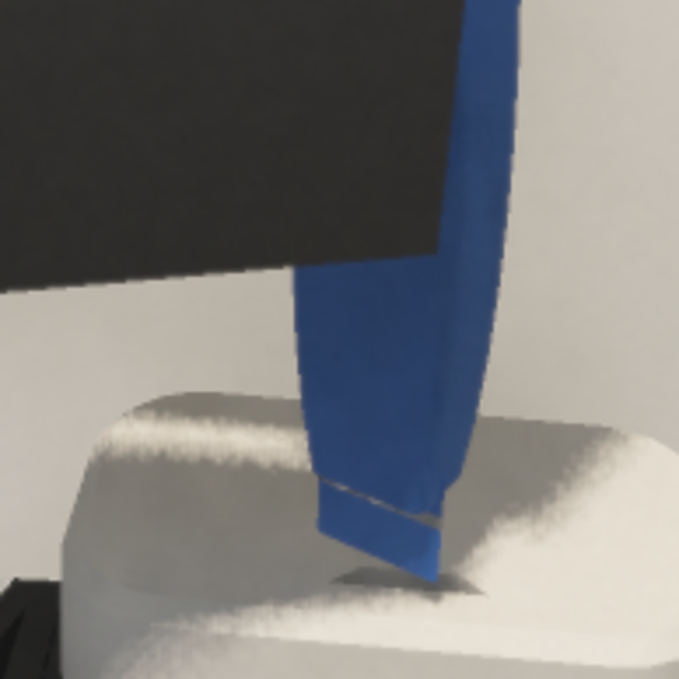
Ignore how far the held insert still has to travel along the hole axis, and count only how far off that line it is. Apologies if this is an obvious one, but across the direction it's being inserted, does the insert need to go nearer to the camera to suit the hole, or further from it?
further
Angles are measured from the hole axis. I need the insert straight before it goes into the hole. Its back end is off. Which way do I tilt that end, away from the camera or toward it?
Away from the camera.
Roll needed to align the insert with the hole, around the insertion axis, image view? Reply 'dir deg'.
ccw 28
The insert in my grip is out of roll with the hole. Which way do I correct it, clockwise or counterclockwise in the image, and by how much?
Counterclockwise, by 28°.
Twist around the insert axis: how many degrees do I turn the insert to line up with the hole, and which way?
28°, counterclockwise
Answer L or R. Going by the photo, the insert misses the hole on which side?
L
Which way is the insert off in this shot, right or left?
It's off to the left.
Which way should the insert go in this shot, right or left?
It should go right.
